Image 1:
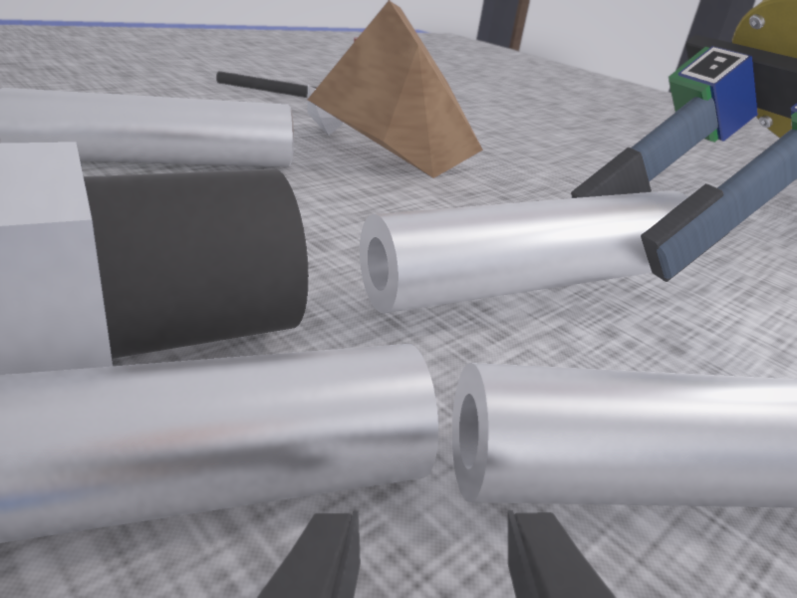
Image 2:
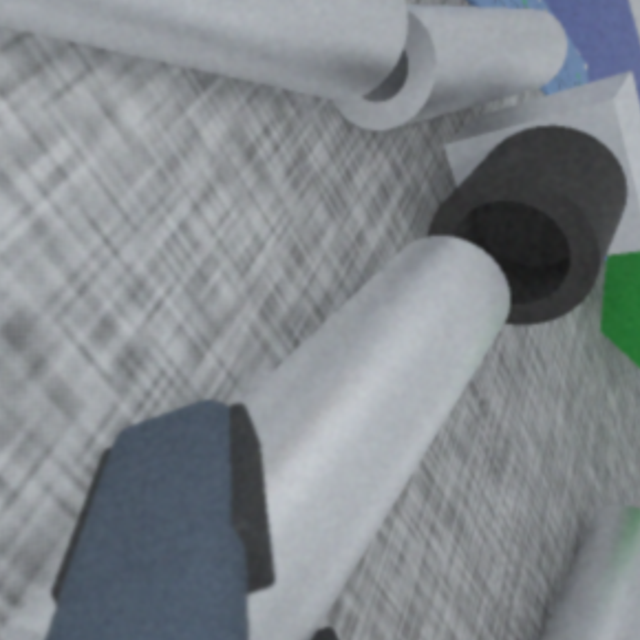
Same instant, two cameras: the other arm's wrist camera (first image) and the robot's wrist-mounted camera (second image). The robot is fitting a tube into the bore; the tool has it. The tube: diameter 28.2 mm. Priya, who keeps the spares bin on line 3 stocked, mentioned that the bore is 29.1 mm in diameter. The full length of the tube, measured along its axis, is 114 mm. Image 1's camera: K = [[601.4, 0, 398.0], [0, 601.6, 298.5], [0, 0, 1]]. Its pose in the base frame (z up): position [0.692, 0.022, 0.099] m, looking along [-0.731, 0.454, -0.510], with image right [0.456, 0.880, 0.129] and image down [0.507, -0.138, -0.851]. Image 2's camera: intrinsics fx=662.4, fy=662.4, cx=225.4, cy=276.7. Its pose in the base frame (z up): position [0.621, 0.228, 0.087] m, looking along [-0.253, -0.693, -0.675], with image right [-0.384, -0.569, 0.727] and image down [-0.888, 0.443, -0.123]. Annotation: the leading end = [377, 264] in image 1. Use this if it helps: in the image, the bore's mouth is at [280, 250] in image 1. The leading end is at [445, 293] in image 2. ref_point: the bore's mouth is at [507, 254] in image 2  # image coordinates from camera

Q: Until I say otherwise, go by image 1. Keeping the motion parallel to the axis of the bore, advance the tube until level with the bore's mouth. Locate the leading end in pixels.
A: [284, 275]

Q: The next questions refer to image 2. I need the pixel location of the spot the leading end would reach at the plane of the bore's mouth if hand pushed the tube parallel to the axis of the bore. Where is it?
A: [481, 244]

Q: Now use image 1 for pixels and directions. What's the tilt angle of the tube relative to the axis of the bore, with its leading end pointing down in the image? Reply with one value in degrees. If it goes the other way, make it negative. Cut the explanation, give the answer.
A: 0

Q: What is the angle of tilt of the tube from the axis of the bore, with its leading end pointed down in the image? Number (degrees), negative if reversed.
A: 0

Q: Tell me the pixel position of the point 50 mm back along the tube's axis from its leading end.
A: [523, 247]

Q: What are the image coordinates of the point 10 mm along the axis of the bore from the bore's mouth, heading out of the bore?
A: [316, 246]

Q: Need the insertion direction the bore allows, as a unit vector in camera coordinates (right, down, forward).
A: [-0.88, 0.14, -0.45]

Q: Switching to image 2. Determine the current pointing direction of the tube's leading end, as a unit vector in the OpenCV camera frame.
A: [0.57, -0.39, 0.72]

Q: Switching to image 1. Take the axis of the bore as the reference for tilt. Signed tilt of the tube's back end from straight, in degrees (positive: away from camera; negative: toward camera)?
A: -4°
